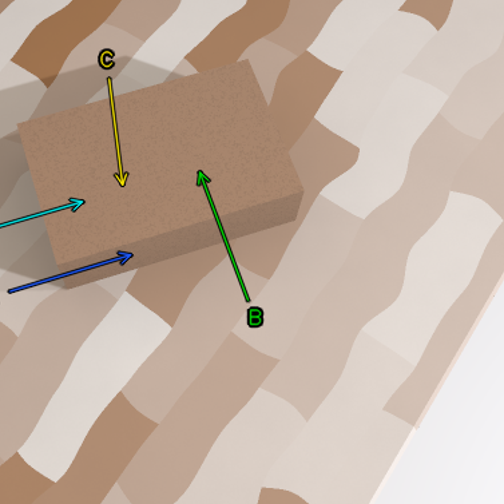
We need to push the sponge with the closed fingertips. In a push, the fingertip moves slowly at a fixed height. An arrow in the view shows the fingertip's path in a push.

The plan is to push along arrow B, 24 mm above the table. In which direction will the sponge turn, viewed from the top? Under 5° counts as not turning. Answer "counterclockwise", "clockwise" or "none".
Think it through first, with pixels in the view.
The push goes from (248, 300) to (199, 172).
In the view, it goes mostly up.
The center of mass is at (158, 173). Projected to the push's height, it's at (157, 162).
The push's line passes right of the center of mass.
Pushing up, right of the center of mass, turns it counterclockwise.
Answer: counterclockwise
